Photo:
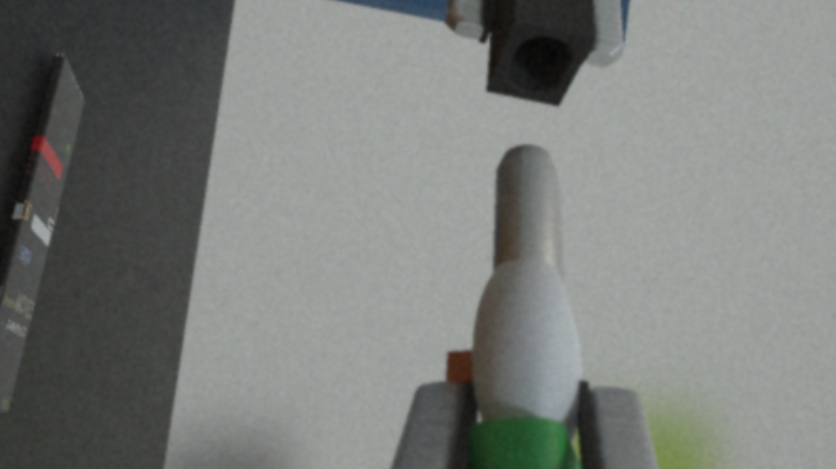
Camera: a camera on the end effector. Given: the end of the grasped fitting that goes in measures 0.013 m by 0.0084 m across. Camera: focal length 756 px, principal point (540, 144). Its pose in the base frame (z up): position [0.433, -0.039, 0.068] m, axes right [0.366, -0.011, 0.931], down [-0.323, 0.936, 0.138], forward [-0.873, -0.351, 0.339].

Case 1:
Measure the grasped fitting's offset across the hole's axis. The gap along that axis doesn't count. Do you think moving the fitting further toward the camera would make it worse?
Yes
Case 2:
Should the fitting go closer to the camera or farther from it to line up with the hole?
Farther
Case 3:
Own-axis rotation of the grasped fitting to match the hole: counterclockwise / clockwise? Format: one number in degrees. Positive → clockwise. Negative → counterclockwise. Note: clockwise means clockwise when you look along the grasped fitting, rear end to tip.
26.3
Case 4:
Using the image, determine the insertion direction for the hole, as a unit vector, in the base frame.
[-0.24, -0.97, 0.09]
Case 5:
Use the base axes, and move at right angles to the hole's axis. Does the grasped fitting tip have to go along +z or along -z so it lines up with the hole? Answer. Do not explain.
+z
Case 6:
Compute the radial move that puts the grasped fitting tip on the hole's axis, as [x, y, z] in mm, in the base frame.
[-0.6, 0.3, 1.4]
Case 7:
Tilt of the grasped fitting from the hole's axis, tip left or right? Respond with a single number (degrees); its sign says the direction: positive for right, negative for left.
-1.1
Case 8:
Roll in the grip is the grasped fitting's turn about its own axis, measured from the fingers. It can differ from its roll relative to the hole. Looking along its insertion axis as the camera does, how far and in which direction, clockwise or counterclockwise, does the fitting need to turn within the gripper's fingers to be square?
It needs to turn 10.2° clockwise in the fingers.
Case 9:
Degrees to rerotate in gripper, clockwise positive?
+10.2°
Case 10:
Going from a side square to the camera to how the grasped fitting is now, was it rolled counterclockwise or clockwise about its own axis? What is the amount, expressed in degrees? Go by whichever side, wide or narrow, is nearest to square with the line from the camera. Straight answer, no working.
9.5° counterclockwise
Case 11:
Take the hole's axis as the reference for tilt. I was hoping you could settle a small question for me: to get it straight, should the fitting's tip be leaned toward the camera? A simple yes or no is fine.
Yes
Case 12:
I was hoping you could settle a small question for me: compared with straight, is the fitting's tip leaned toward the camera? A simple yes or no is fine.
No
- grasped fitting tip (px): (529, 166)
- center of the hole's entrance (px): (538, 66)
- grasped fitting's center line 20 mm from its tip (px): (529, 295)
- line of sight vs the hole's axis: 48.8°
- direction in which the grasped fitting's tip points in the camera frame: [-0.01, -0.79, 0.61]
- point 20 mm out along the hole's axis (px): (536, 172)
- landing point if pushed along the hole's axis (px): (531, 62)
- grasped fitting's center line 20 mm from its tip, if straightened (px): (525, 297)
